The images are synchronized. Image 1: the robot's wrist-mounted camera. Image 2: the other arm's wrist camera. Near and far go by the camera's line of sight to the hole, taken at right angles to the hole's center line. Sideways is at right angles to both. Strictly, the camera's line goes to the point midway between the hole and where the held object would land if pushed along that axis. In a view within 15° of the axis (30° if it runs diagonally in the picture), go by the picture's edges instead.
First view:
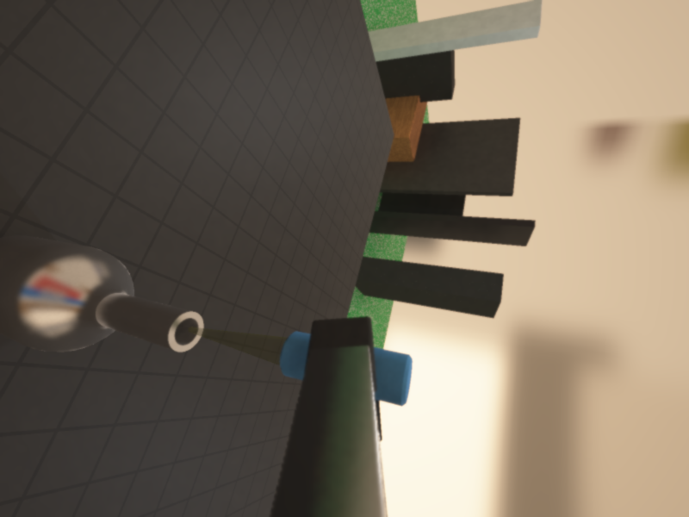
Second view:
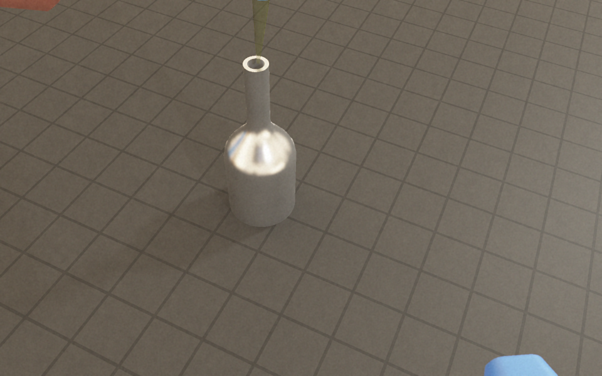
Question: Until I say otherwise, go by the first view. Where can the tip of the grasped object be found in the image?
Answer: [190, 329]
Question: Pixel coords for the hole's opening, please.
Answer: [187, 331]
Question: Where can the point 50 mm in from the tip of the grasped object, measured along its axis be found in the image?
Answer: [304, 356]
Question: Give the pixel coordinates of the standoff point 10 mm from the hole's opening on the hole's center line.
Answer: [205, 337]
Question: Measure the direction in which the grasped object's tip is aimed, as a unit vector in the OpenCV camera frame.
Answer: [-0.94, -0.10, 0.33]
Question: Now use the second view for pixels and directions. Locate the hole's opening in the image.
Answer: [255, 63]
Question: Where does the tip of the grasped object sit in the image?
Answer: [258, 62]
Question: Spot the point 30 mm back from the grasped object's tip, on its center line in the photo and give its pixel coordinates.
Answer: [260, 18]
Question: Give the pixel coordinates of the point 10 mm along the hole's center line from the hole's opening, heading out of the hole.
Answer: [255, 49]
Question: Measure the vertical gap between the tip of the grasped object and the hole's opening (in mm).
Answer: 0 mm
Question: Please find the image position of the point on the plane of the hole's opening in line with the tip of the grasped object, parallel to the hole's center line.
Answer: [258, 63]
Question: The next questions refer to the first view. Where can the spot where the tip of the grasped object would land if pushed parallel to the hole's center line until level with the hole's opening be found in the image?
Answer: [189, 329]
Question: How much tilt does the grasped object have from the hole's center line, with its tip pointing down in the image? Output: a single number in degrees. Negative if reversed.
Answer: +2.5
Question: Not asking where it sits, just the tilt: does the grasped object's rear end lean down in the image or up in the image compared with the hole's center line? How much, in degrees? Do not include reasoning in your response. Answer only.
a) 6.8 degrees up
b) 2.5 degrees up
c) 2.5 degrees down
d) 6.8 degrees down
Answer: b
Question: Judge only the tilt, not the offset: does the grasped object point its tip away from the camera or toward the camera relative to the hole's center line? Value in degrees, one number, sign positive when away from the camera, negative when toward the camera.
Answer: -3.3
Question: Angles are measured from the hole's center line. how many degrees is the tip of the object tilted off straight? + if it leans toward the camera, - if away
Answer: +3.3°
